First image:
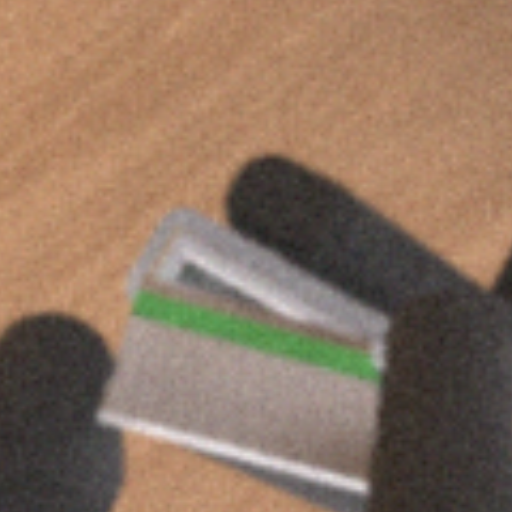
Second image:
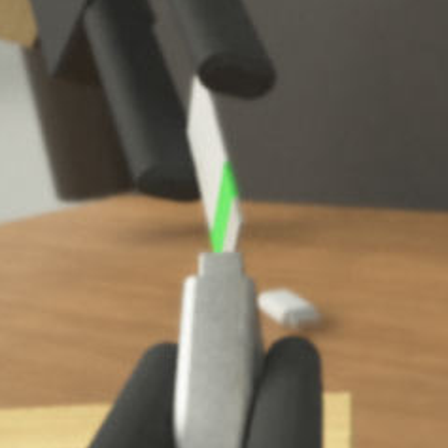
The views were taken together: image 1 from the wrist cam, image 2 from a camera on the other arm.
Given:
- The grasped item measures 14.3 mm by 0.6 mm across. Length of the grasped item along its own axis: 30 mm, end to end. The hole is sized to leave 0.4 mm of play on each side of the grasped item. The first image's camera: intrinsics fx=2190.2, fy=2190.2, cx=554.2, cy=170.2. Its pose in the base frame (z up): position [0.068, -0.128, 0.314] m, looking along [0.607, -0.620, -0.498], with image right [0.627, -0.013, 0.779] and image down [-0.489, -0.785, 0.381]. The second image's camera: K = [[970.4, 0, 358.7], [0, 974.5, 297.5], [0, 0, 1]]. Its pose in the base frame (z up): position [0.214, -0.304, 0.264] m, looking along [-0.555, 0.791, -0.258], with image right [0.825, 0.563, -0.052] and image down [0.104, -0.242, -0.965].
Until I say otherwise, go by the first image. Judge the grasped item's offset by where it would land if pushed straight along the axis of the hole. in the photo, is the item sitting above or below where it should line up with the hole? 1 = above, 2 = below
1
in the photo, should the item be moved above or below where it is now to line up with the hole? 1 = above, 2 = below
2
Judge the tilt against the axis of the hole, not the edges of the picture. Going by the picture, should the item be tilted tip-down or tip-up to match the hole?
tip-down
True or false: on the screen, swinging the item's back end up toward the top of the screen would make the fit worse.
False
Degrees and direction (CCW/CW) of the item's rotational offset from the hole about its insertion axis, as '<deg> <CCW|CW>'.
13 CCW
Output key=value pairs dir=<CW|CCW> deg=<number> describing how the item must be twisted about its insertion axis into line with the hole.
dir=CW deg=13
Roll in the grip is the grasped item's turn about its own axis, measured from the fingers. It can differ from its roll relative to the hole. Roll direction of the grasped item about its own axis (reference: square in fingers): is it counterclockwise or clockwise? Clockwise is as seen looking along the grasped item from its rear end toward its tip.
clockwise
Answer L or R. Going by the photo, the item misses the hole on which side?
L
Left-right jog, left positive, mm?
-1.6 mm
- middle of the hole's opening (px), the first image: [283, 325]
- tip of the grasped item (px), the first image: [256, 312]
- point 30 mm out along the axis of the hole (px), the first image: [283, 322]
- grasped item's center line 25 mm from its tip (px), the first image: [249, 427]
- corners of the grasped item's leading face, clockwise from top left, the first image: [142, 274], [371, 339], [368, 348], [139, 284]
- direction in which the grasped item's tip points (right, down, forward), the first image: [-0.12, -0.16, 0.98]
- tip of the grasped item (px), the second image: [233, 260]
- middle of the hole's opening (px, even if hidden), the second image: [231, 303]
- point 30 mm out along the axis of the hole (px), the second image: [238, 138]
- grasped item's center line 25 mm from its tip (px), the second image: [199, 119]
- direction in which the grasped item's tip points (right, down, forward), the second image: [0.26, 0.80, -0.54]
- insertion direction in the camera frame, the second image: [0.05, 0.75, -0.66]
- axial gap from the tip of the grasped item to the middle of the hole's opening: 8.7 mm
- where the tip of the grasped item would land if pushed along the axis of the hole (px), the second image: [231, 313]
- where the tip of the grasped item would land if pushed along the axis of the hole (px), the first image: [257, 313]
